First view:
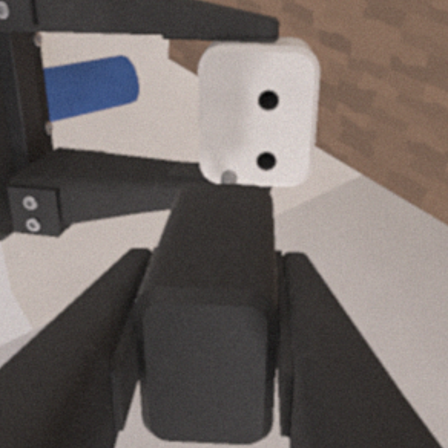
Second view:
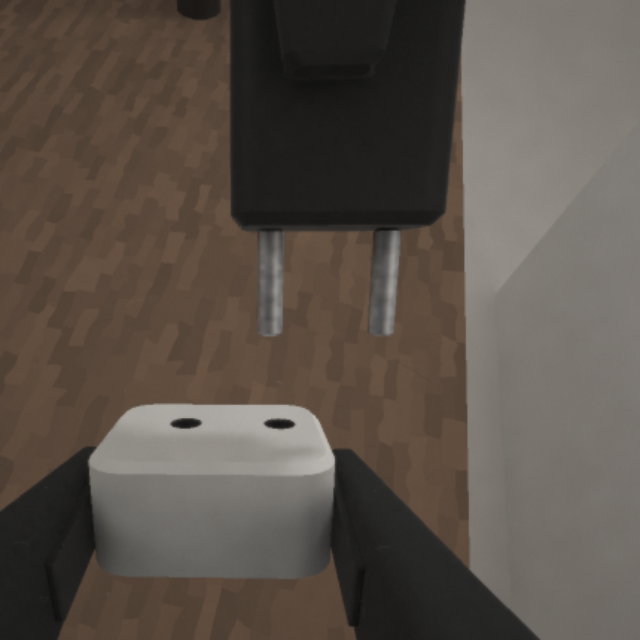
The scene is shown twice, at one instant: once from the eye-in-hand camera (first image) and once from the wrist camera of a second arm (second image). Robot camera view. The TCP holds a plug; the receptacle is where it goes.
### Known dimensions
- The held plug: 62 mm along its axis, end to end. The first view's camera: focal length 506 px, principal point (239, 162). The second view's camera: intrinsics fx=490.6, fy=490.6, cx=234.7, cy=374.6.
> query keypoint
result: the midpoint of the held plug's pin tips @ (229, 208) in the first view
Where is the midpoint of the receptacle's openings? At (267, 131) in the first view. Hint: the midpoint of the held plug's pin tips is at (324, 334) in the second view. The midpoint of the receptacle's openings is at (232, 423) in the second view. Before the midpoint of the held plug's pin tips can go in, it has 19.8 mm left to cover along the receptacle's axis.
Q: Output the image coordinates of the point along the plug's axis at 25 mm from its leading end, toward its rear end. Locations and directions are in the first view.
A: (222, 257)
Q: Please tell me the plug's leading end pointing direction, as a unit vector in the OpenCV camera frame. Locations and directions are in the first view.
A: [0.04, -0.36, 0.93]
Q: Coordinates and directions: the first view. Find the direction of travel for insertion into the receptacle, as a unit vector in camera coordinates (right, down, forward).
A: [0.04, -0.36, 0.93]
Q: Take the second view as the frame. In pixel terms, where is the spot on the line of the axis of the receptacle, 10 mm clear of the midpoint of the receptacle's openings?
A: (232, 375)
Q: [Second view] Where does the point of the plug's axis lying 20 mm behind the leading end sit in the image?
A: (329, 213)
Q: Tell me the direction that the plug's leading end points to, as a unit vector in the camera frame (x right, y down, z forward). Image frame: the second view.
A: [0.00, 0.97, 0.24]
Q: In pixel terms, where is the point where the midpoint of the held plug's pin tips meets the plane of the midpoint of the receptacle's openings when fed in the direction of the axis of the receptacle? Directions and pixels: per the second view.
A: (320, 442)
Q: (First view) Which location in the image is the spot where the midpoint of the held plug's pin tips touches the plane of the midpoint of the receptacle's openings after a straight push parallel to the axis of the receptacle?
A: (233, 180)
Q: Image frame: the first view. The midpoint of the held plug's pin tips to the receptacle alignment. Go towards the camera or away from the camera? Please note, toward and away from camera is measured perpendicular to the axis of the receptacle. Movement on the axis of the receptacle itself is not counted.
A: Towards
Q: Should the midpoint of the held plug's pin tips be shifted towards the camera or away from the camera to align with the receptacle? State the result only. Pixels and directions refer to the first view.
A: Towards
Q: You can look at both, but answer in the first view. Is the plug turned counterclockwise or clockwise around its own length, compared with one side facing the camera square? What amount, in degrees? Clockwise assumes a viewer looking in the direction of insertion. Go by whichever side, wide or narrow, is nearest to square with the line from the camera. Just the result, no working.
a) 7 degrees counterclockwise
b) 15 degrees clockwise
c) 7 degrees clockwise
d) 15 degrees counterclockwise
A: a
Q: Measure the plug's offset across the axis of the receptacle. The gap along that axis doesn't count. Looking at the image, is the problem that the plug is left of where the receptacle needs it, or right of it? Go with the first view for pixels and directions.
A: It's left of it.
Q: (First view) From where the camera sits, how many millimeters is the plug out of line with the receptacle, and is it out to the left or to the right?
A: 9 mm, to the left
